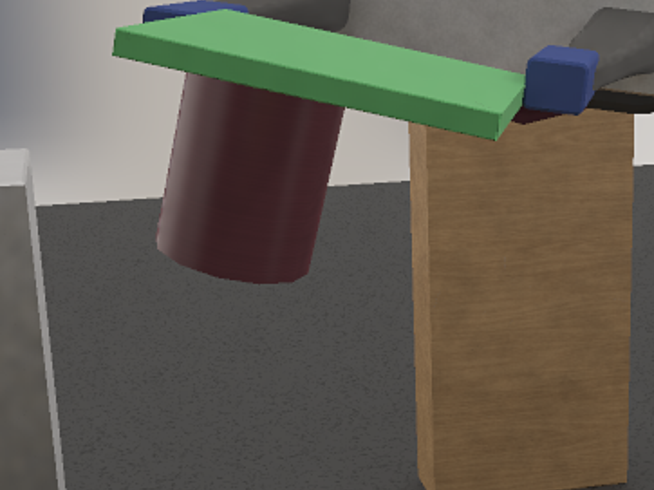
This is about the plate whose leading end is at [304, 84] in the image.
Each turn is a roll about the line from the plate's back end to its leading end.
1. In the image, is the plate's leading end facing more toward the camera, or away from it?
toward
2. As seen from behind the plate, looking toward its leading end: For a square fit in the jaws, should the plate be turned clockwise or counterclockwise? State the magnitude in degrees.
5° clockwise
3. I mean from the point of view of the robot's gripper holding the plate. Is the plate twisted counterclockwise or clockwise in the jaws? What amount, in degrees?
5° counterclockwise
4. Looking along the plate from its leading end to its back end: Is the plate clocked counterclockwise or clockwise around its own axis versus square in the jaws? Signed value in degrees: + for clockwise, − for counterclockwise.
5
